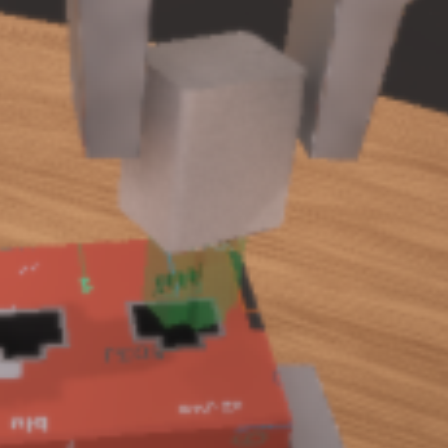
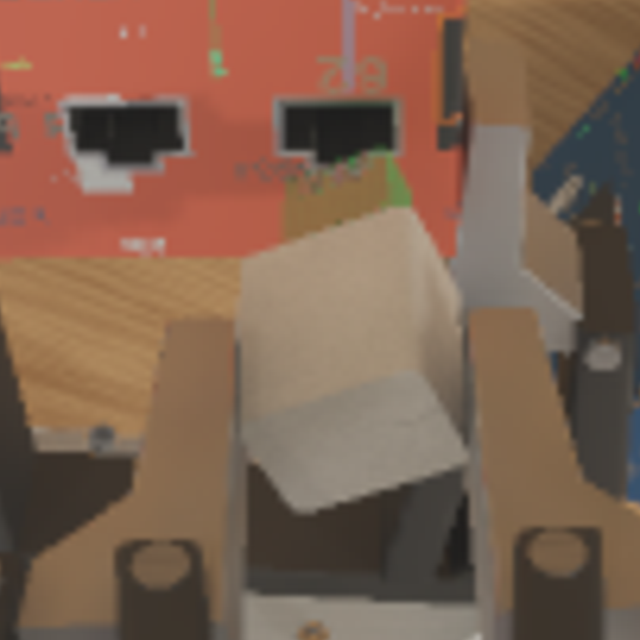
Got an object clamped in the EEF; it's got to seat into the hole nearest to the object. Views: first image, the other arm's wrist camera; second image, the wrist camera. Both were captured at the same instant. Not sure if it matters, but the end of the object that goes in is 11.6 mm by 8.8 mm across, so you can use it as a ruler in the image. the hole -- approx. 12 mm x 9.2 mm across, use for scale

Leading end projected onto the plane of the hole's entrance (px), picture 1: [186, 333]
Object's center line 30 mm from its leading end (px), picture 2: [352, 381]
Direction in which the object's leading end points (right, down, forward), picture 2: [-0.06, -0.76, 0.65]
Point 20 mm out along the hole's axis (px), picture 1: [184, 212]

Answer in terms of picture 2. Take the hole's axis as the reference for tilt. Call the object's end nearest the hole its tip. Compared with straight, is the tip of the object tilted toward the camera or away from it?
The tip is tilted 6° away from the camera.

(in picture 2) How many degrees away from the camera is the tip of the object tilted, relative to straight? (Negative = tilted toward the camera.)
6°
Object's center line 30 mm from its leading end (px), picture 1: [212, 117]

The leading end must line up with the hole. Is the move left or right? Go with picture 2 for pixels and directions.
Left

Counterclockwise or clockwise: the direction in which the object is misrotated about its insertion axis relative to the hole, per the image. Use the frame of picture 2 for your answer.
counterclockwise

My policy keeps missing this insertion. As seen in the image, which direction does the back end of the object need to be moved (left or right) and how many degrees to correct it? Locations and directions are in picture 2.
Left, 2 degrees

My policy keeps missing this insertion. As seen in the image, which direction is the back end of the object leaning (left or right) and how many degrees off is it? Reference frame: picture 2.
Right, 2 degrees
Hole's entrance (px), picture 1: [175, 319]
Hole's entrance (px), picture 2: [338, 126]
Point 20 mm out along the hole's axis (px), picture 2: [331, 260]
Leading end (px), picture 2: [347, 184]

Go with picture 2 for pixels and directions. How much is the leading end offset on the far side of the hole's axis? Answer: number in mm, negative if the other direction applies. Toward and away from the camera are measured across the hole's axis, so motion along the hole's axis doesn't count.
3.1

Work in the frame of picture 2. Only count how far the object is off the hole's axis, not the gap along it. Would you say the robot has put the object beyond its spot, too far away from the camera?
Yes
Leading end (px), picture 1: [188, 305]
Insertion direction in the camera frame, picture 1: [-0.03, 0.61, 0.79]
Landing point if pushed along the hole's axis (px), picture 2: [348, 148]
